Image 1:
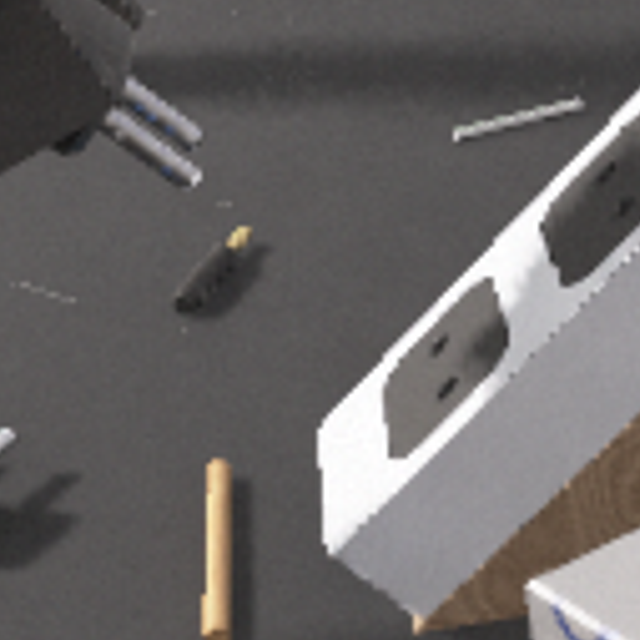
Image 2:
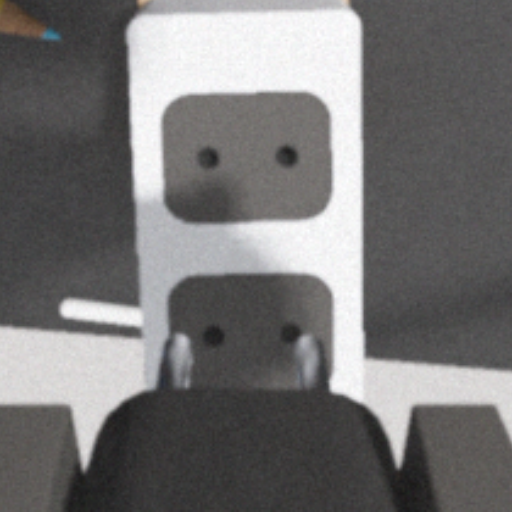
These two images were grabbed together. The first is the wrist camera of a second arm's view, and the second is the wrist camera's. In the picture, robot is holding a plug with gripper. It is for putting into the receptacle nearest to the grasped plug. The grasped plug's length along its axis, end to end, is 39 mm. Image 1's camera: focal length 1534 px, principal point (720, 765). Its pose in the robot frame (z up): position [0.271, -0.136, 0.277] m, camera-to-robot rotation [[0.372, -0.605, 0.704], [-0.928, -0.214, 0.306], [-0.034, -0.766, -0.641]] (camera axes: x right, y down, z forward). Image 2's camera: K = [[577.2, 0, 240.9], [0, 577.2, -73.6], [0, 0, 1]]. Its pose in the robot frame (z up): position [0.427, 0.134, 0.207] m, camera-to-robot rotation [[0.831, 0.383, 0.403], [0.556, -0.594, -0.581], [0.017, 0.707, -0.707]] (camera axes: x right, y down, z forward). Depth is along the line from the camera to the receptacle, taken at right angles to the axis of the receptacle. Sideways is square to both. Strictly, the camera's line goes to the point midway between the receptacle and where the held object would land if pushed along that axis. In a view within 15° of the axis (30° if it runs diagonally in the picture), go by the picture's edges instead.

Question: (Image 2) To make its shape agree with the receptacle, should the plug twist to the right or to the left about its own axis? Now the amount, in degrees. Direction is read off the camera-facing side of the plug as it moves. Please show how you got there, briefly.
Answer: Across its tip, its midline runs from (163, 346) to (324, 348)
Matched to the receptacle, that would run from (163, 348) to (324, 345)
So it's rolled about 2° to the right
So: 2 degrees left

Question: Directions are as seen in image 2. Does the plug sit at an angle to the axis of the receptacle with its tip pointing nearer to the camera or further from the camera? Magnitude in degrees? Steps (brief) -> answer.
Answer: If it were straight, the plug would be seen about 42° from end-on
It's seen about 37° from end-on
Its rear end leans 42 - 37 = 5° nearer to the camera, so its tip points further from the camera
So: 5 degrees further
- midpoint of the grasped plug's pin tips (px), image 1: (195, 162)
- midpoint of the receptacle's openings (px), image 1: (442, 366)
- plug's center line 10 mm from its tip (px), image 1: (142, 123)
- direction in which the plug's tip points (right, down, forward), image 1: [0.69, 0.43, 0.58]
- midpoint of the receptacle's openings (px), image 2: (247, 158)
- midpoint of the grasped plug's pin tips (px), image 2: (243, 347)
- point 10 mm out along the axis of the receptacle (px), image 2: (247, 180)
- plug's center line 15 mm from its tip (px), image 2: (242, 442)
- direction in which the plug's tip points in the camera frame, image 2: [0.01, -0.02, 1.00]
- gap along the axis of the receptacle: 55.6 mm
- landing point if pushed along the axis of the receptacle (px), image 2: (242, 156)
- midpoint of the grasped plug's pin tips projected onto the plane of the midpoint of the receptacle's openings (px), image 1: (441, 370)

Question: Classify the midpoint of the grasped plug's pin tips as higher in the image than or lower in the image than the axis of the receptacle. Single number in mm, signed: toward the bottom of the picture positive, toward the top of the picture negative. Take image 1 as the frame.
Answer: 0.6
